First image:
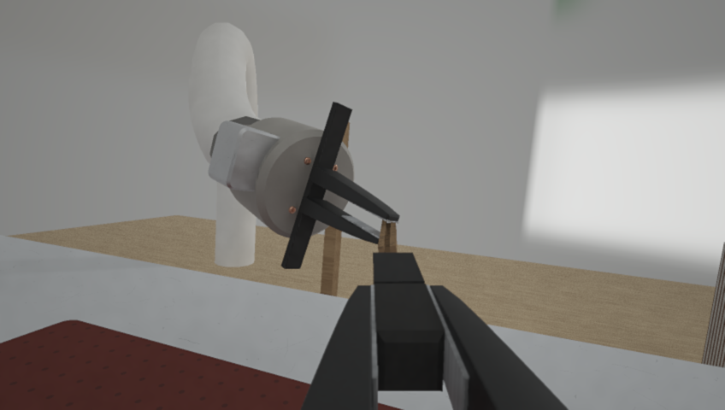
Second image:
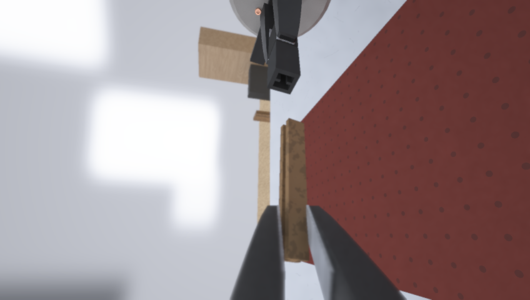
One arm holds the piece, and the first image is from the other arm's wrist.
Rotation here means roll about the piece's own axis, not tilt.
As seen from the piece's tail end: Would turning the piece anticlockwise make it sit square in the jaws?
yes

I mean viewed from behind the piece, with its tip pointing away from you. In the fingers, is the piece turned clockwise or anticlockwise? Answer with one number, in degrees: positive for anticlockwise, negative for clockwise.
-25.7

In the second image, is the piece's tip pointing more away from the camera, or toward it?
away

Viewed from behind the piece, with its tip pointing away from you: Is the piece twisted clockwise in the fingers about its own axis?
yes

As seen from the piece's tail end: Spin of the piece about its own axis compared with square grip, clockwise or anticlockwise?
clockwise
